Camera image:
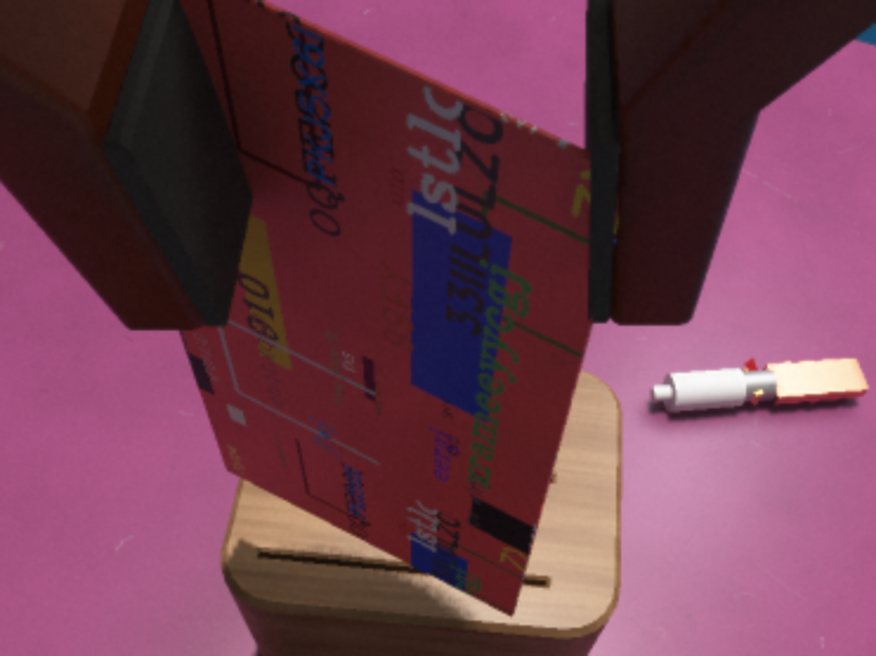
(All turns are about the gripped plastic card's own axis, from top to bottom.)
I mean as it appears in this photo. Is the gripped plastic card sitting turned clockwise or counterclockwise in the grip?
Clockwise

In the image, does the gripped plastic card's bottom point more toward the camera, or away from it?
Away
